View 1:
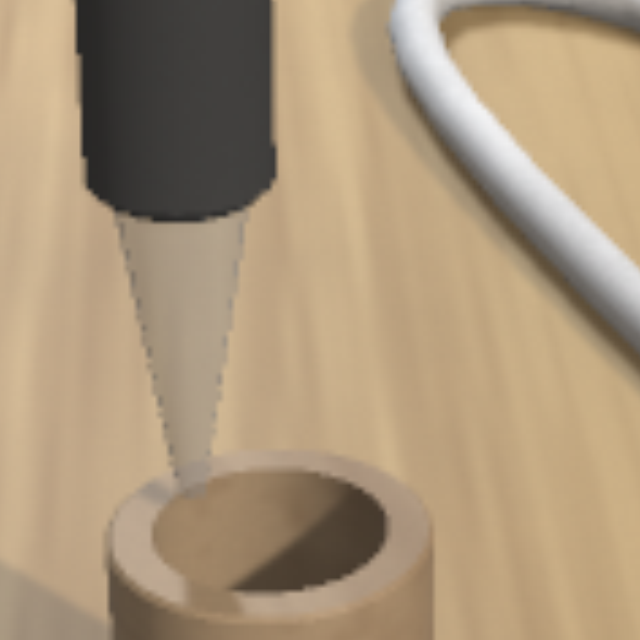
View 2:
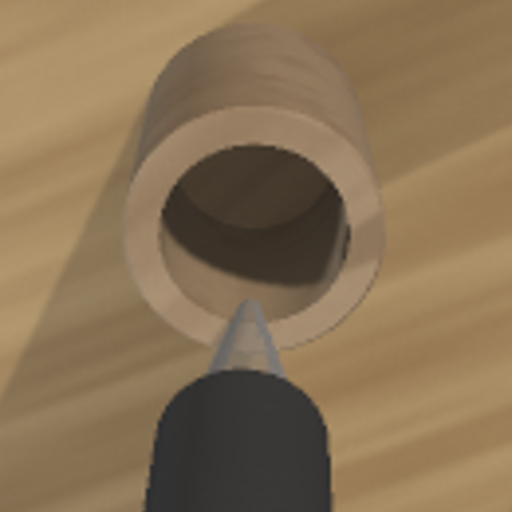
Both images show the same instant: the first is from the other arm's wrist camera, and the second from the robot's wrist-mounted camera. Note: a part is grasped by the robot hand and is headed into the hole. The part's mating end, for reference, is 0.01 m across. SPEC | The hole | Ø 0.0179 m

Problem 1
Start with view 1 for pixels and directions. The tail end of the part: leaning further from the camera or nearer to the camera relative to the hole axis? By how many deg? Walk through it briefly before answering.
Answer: If it were straight, the part would be seen about 59° from end-on
It's seen about 60° from end-on
Its tail end leans 60 - 59 = 1° further from the camera, so its tip points nearer to the camera
Answer: 1° further
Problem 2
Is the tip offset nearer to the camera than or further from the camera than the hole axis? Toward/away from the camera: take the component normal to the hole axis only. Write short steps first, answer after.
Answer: View 1: tip at (191, 491), hole at (270, 528)
View 2: tip at (249, 308), hole at (254, 236)
Let g be the gap along the axis, d the offset away from view 1's camera, and s the offset to the right in view 1
s ≈ -5.8 mm
In view 1 it looks 3.0 mm out along the axis: 0.85 g + 0.53 d + 0.01 s = 3.0
In view 2 it looks -0.5 mm across the axis (right is positive): -0.93 d - 0.37 s = -0.5
Solving: g = 1.8 mm, d = 2.8 mm
Answer: Further
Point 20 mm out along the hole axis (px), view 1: (263, 294)
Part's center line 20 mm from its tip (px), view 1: (182, 253)
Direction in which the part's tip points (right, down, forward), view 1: [-0.04, 0.89, 0.45]
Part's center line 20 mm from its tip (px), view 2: (244, 409)
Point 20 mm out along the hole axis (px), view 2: (255, 327)
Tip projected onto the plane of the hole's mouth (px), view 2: (249, 300)
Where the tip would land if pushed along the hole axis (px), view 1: (192, 512)
